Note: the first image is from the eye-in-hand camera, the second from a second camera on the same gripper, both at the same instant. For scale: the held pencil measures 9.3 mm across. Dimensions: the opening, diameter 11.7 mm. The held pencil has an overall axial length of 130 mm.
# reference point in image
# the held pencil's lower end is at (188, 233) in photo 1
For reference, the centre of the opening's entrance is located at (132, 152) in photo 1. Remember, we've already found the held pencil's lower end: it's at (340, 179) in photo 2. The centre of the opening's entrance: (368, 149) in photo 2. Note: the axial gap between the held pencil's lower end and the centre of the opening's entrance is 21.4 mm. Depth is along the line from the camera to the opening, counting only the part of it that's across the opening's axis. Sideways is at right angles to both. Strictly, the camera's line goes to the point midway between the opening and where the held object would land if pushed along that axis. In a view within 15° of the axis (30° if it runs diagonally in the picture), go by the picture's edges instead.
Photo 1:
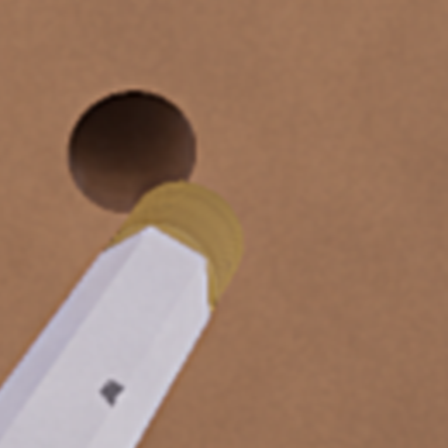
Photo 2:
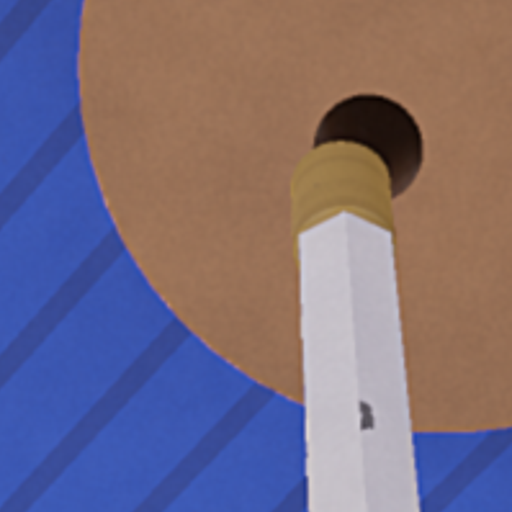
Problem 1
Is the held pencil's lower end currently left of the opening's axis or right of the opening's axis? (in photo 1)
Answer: right
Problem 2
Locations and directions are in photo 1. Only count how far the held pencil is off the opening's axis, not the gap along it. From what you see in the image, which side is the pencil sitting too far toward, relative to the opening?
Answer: The right
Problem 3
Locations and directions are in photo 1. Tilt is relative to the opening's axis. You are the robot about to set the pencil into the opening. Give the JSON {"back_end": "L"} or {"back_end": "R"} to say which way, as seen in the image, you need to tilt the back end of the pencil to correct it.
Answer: {"back_end": "R"}
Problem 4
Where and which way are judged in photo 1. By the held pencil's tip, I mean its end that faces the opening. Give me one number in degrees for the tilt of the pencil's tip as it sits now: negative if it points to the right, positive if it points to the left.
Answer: -18°
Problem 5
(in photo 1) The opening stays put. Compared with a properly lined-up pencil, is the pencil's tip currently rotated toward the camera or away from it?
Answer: The tip is rotated 12° away from the camera.
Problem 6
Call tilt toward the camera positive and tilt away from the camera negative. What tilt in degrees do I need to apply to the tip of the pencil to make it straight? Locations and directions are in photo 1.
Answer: +12°
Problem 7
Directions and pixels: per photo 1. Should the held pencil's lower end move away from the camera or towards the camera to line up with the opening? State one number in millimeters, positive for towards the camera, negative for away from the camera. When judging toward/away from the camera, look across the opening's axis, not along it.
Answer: -0.1
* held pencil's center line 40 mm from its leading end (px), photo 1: (68, 417)
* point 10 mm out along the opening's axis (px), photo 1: (150, 192)
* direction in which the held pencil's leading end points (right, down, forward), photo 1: [0.34, -0.12, 0.93]
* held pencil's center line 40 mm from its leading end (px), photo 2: (358, 446)
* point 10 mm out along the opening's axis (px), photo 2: (361, 166)
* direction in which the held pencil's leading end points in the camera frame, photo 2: [-0.05, -0.64, 0.76]
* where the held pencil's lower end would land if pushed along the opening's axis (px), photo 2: (357, 141)
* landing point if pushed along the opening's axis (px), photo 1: (146, 145)
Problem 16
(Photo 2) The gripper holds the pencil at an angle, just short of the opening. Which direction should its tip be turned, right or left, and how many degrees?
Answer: Right, 7 degrees
